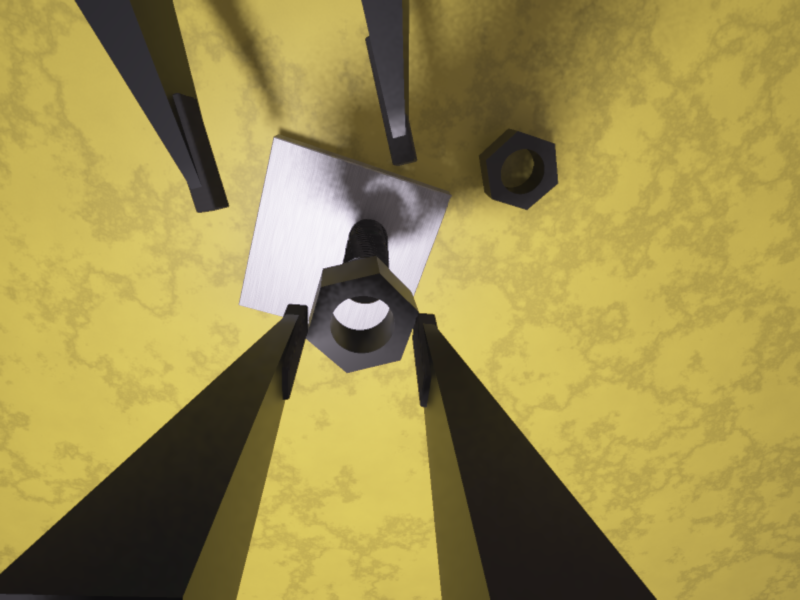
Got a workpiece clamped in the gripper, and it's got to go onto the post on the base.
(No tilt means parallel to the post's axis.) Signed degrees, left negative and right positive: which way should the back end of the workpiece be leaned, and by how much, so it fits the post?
-4°
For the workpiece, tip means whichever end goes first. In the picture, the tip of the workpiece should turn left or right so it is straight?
right
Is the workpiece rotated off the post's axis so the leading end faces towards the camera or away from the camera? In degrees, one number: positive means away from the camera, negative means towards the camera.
+1
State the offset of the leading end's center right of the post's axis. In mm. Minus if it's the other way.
-1.2
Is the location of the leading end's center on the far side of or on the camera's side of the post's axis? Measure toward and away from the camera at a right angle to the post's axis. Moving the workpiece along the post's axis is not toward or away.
Far side
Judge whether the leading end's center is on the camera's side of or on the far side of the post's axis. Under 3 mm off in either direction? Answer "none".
none
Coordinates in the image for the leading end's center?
[360, 303]
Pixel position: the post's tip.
[364, 282]
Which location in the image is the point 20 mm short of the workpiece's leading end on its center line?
[362, 325]
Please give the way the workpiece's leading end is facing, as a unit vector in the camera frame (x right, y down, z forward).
[-0.12, -0.40, 0.91]
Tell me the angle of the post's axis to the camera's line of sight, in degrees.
22°
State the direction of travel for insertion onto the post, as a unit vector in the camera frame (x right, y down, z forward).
[-0.04, -0.42, 0.91]
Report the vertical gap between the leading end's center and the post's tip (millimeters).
18.5 mm
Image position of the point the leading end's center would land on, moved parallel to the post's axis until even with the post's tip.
[362, 286]
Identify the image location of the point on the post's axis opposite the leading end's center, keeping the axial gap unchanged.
[363, 298]
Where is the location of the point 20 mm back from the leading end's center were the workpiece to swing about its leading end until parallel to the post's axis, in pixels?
[358, 325]
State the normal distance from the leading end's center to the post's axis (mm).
2.6 mm
